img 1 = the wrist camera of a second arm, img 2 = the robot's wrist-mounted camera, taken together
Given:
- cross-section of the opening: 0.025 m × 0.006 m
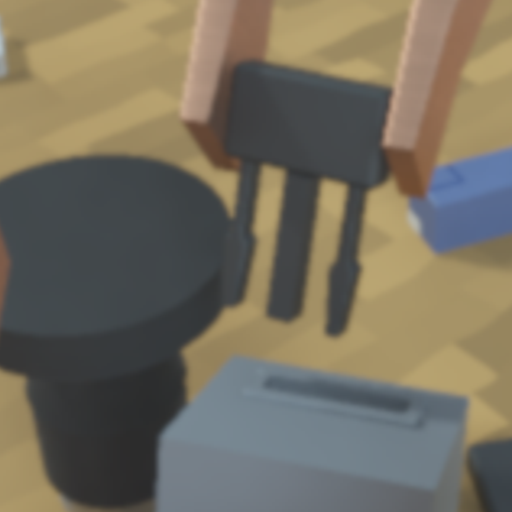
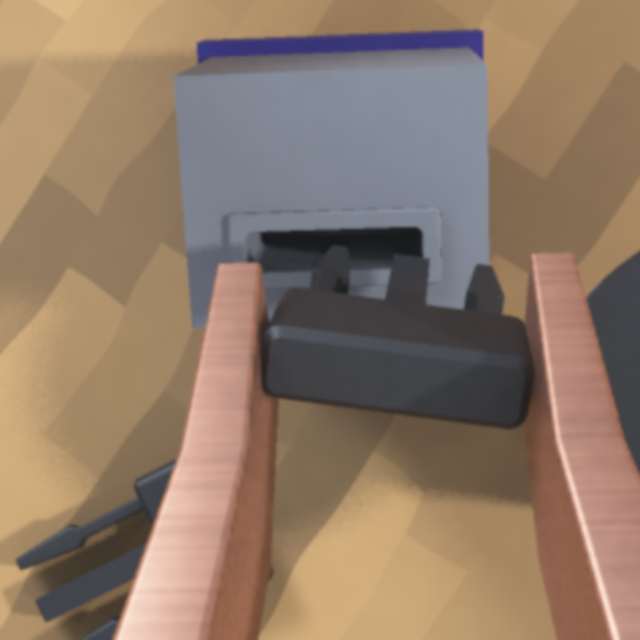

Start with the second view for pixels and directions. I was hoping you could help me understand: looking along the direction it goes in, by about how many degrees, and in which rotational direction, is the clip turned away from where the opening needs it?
9° clockwise
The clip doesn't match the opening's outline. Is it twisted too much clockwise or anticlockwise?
clockwise
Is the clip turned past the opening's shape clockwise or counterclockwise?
clockwise
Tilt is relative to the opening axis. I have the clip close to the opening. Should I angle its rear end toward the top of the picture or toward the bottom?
Top
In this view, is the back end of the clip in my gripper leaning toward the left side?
Yes
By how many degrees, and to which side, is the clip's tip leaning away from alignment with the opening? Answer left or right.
3 degrees, right
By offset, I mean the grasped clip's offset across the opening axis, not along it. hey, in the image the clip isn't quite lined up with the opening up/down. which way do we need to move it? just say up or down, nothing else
up
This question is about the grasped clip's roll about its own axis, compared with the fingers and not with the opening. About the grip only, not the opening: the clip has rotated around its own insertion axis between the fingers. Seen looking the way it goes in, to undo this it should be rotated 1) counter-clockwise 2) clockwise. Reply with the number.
1
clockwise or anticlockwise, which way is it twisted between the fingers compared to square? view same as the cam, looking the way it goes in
clockwise
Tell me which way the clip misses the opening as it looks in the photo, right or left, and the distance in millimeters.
Right, 10.4 millimeters
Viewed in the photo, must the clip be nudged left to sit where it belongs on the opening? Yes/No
Yes
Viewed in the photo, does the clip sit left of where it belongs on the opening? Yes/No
No
